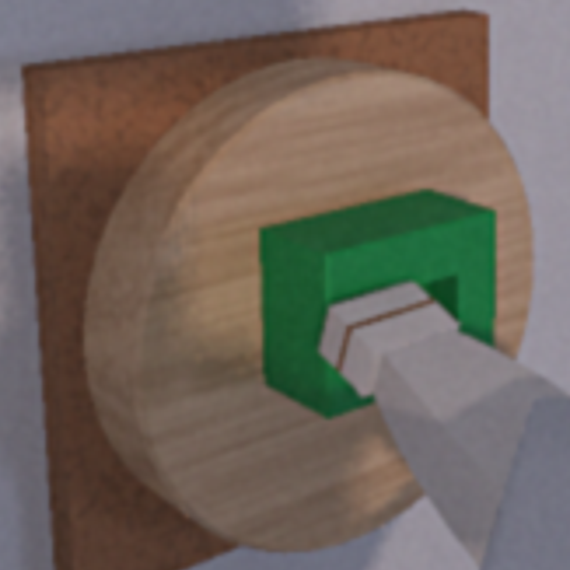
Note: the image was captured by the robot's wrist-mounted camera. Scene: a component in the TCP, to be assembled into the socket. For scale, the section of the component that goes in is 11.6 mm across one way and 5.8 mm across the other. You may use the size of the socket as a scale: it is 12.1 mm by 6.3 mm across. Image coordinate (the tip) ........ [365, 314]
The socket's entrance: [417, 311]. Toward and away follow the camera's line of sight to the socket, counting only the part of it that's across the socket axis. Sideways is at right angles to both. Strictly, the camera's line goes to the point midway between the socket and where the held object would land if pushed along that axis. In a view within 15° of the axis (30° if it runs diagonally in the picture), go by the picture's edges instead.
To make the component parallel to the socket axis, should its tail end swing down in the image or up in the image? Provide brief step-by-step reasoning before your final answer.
Tip at [365, 314]
20 mm back along its center line: [482, 428]
If it were straight, that would be at [487, 368]
The difference has a component of 59.0 px down in the image
At about 10.22 px/mm, that's 59.0 / 10.22 = 5.8 mm
Its tail end leans asin(5.8 / 20) = 17° that way, so its tip points up in the image
Answer: up
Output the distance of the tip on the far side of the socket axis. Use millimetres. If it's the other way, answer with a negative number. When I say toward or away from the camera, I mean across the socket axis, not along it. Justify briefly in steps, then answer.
Tip at [365, 314], socket at [417, 311]
Gap along the axis ≈ 1.4 mm
Pushed straight in, it lands at [357, 310]
Its miss has a component of 55.5 px towards the camera
Scale that way ≈ 6.58 px/mm
Offset = 55.5 / 6.58 = 8.4 mm
Answer: -8.4
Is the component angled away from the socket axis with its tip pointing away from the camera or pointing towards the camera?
towards
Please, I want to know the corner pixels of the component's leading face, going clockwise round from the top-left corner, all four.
[329, 306], [409, 282], [398, 321], [320, 347]
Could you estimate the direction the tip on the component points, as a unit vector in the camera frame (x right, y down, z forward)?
[-0.66, -0.48, 0.57]
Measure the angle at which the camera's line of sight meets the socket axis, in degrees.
43°
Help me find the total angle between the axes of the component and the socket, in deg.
21°
